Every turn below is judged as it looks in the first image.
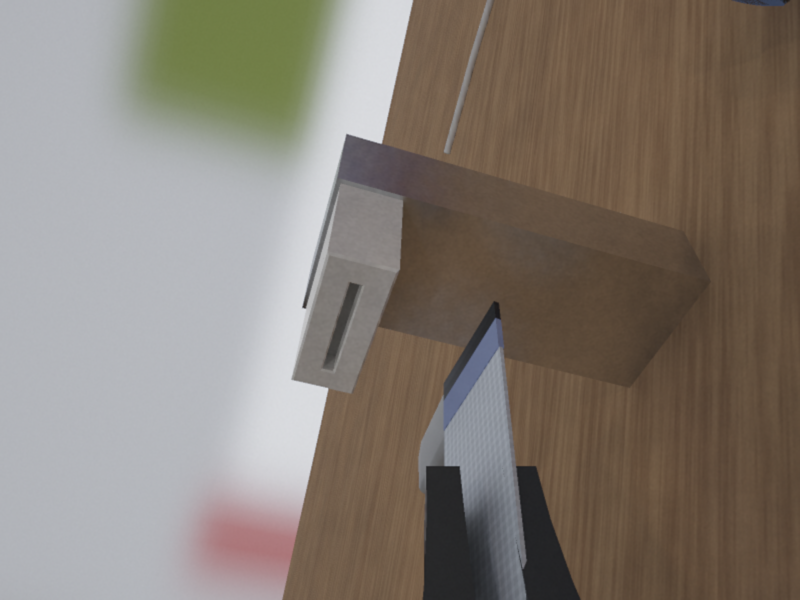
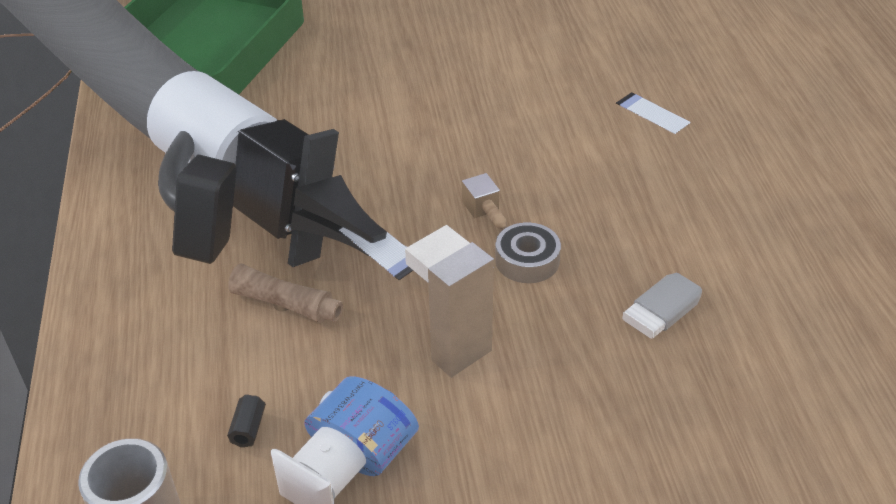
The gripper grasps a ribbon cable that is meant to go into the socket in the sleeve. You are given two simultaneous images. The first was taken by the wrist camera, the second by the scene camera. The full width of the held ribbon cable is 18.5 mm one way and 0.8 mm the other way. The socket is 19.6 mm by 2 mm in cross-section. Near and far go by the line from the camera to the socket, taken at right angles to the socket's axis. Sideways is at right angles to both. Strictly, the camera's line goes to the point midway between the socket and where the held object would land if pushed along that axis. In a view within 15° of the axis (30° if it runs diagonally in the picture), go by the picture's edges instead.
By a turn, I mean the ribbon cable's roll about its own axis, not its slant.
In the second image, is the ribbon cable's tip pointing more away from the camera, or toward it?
Toward

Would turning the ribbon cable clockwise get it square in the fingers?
No
